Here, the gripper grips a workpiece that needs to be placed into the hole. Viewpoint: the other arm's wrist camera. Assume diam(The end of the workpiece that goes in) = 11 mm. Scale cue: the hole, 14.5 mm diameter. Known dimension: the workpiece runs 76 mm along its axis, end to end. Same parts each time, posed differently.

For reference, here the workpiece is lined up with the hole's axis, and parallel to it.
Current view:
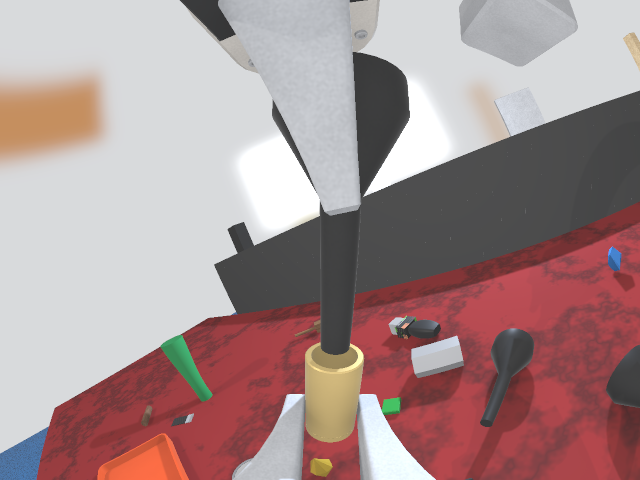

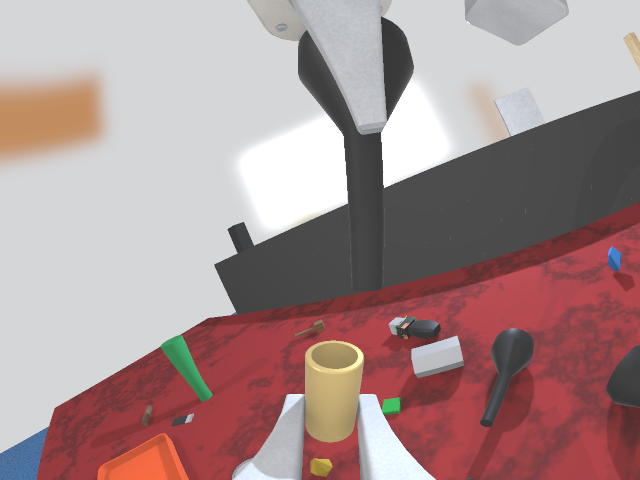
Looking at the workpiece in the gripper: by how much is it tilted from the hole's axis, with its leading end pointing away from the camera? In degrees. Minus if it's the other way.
-7
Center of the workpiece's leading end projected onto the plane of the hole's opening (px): (360, 356)

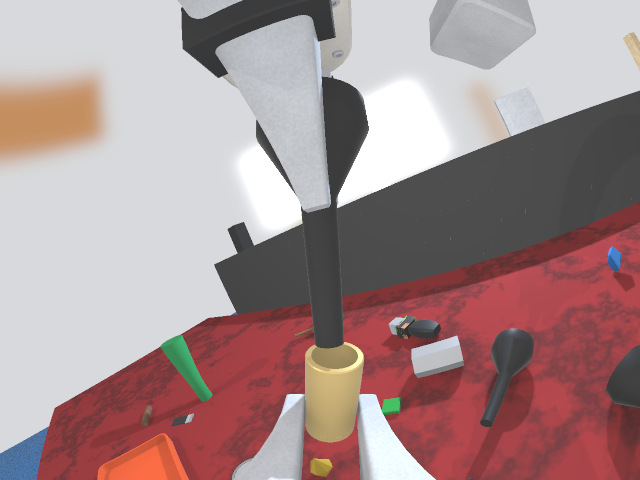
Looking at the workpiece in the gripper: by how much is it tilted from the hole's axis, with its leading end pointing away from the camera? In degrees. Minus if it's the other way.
-12
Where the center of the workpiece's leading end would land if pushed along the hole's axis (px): (329, 353)

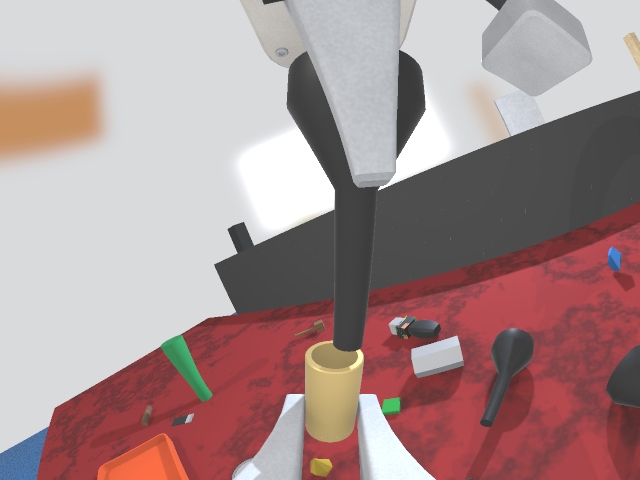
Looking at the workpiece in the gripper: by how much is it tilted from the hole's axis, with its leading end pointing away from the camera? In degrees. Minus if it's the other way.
0
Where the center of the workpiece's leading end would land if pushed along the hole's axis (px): (346, 358)

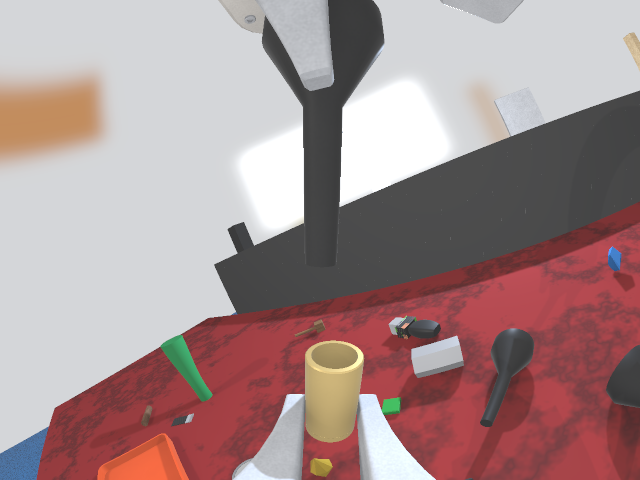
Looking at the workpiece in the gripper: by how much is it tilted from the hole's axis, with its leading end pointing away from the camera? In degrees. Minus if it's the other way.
0
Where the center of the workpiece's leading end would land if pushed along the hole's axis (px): (318, 352)

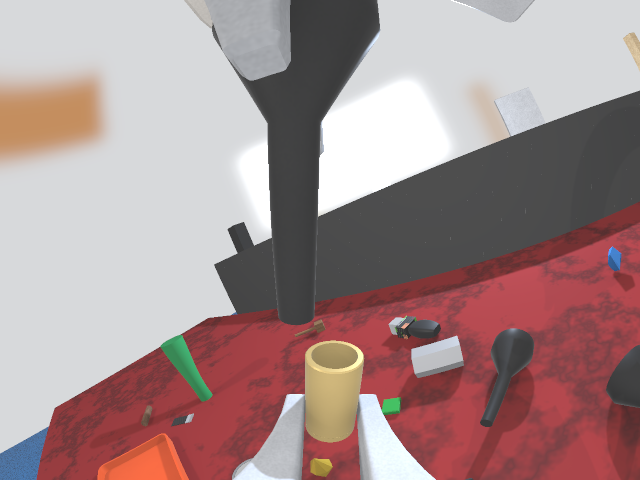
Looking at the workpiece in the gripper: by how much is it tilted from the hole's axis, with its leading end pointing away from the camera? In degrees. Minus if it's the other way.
6
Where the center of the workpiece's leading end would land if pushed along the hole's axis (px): (297, 375)

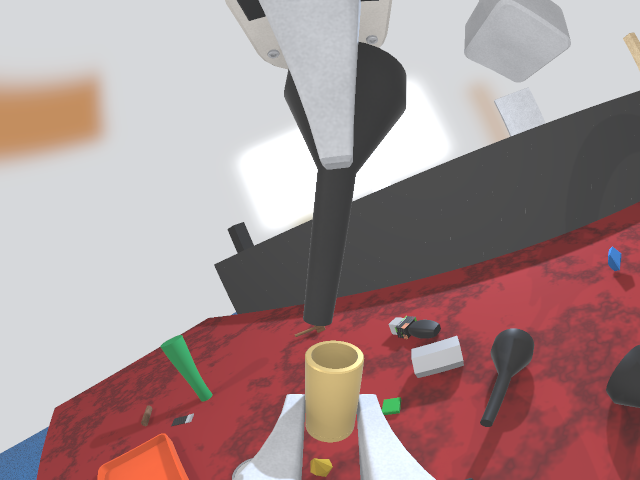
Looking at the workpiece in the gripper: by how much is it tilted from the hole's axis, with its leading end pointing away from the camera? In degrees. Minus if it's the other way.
-4
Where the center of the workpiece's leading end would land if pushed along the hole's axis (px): (316, 350)

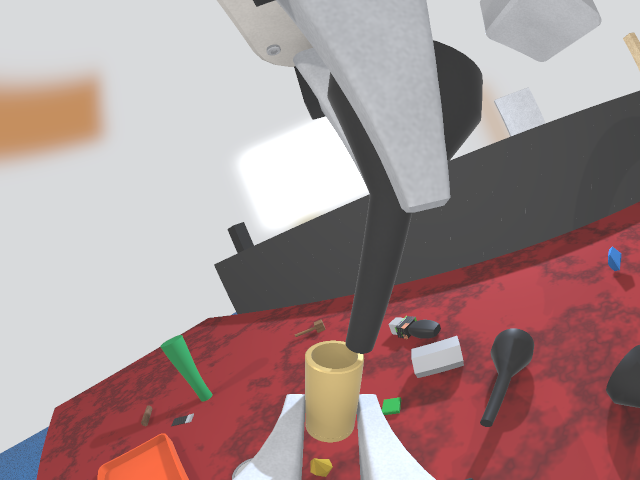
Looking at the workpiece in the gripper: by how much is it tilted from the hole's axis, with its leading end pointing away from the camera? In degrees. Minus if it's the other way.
8
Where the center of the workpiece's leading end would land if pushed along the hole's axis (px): (358, 355)
